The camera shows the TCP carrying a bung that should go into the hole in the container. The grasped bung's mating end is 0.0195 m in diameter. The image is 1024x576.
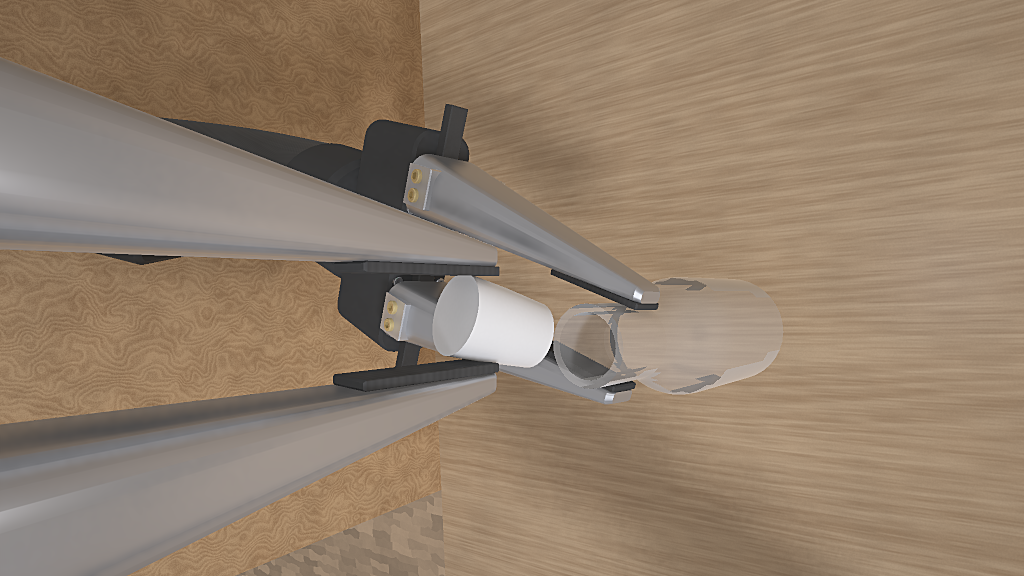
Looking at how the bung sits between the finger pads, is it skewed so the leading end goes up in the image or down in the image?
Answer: down
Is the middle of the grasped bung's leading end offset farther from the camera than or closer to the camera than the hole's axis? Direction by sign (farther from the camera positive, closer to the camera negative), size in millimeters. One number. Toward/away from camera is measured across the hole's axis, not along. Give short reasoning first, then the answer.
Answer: Leading end at (532, 334), hole at (586, 346)
Gap along the axis ≈ 25.2 mm
Pushed straight in, it lands at (587, 330)
Its miss has a component of 2.6 px closer to the camera
Scale that way ≈ 2.77 px/mm
Offset = 2.6 / 2.77 = 0.9 mm
Final answer: -0.9
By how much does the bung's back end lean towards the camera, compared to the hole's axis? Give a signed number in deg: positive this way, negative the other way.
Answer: -10
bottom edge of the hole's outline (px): (590, 380)
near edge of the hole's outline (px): (615, 343)
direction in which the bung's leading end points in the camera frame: [0.79, 0.25, 0.56]
